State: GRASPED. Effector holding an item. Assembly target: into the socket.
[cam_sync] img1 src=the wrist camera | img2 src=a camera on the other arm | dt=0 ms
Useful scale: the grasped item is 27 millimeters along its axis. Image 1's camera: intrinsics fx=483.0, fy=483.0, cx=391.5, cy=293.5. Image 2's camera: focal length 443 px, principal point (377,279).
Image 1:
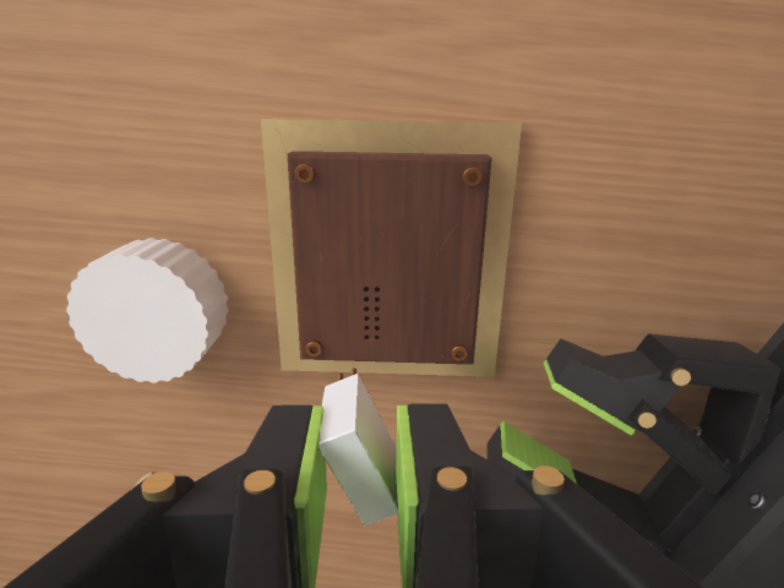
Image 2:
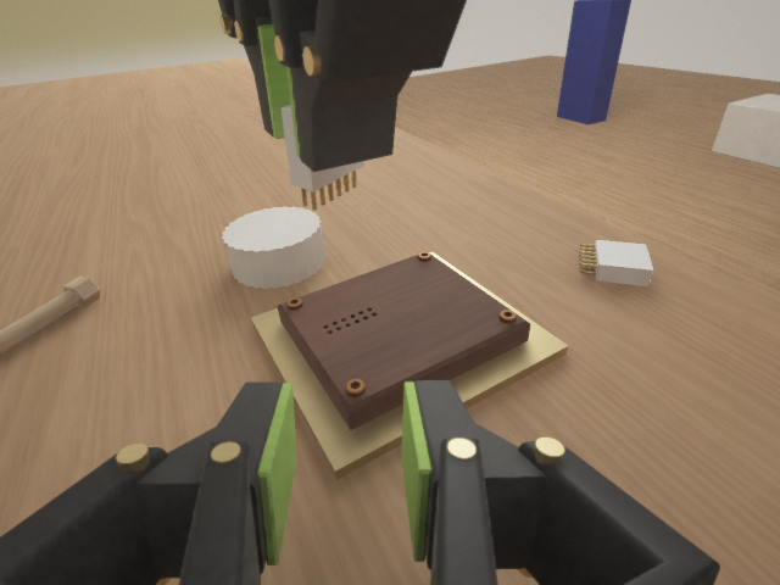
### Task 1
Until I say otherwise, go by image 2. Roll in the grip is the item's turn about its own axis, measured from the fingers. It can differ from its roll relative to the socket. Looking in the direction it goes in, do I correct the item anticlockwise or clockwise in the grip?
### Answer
clockwise
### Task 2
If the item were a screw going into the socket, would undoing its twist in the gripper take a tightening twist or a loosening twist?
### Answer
It would take a tightening twist of 24 degrees.
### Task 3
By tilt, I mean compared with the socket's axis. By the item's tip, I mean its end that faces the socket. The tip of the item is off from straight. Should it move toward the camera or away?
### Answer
toward
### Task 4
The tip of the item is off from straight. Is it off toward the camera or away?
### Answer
away
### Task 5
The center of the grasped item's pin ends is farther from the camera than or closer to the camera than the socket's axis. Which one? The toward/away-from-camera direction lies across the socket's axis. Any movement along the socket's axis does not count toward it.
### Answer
closer
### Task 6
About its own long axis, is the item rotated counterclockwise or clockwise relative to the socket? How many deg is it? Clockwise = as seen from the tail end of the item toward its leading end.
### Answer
24° counterclockwise
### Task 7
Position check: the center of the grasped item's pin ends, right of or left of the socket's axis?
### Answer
left
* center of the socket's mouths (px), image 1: (371,314)
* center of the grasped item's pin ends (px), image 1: (362,402)
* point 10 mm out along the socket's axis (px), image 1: (369,327)
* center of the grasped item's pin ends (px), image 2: (330,196)
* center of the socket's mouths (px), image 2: (350,320)
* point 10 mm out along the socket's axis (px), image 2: (347,297)
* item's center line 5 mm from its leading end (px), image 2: (329,179)
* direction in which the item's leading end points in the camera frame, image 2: [0.01, 0.80, 0.59]
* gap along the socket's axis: 47.7 mm
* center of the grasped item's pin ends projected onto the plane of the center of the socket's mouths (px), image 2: (347,324)
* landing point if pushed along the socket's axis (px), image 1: (375,318)
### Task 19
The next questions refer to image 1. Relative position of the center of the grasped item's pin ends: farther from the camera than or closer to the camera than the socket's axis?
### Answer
farther
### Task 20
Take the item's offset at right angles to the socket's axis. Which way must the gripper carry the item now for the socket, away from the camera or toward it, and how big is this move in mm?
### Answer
Toward the camera, 1.4 mm.
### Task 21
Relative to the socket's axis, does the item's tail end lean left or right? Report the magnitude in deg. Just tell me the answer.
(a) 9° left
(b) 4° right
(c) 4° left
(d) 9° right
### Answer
b
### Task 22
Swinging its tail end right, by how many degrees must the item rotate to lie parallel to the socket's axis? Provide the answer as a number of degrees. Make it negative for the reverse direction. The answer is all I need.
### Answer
-4
